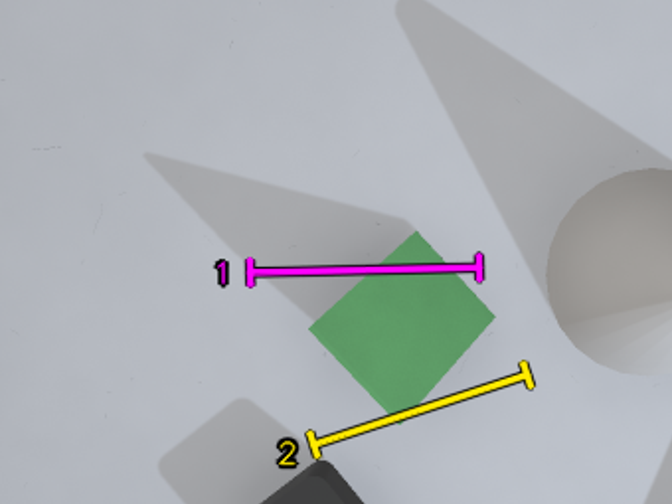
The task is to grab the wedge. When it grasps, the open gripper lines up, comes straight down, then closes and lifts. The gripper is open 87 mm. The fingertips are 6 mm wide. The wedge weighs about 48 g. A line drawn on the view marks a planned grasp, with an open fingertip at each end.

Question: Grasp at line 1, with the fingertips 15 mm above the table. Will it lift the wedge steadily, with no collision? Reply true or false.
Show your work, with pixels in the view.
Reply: Open fingertips: [250, 272] and [479, 267]
Way in: clear.
The fingers overlap it by 8 mm from their tips.
They meet a corner or a slope.
That's too steep for friction to hold.
Answer: false
